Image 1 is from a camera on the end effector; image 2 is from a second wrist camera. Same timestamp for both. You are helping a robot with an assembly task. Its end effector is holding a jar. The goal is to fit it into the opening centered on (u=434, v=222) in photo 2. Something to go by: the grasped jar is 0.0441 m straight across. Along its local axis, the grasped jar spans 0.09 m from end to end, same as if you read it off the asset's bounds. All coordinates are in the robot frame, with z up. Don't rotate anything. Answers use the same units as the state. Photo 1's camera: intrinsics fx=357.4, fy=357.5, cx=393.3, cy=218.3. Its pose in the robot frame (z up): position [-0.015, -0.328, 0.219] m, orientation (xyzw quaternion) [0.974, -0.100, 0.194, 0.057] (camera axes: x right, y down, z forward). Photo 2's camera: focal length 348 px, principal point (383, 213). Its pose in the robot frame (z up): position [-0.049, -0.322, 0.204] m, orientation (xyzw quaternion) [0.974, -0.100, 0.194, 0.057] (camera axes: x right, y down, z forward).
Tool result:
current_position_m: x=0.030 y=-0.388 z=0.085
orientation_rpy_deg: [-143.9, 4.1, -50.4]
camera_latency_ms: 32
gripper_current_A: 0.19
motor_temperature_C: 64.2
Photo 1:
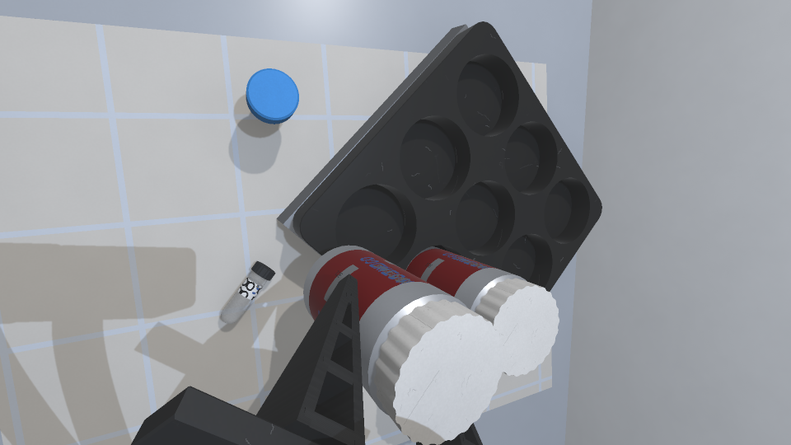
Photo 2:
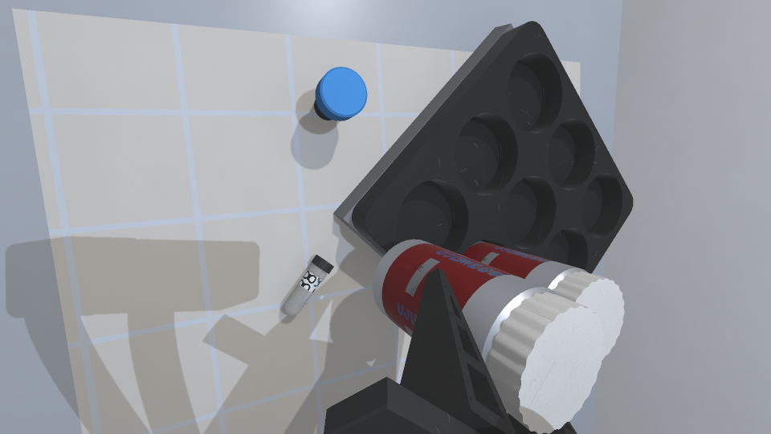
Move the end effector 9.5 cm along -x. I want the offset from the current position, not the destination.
x=-0.095 y=0.000 z=0.000
